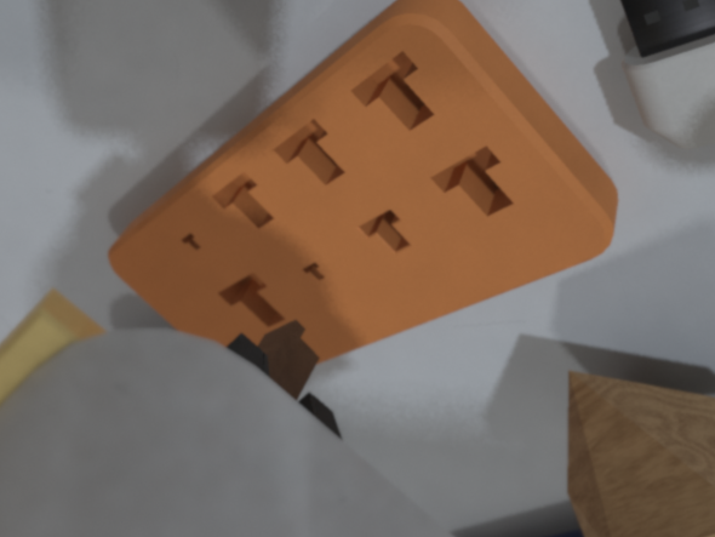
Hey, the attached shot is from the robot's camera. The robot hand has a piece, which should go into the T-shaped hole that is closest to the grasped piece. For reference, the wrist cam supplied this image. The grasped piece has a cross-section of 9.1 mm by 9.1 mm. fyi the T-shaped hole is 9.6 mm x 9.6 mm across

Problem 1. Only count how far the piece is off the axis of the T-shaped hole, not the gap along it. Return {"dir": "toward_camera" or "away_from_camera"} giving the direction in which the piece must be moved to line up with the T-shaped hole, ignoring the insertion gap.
{"dir": "away_from_camera"}
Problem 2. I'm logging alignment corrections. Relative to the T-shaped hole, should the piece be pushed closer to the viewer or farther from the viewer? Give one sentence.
It should be pushed farther from the viewer.
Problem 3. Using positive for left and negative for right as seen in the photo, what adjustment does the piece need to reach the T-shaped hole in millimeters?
-7 mm
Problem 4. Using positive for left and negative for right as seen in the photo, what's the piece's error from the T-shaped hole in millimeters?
+7 mm
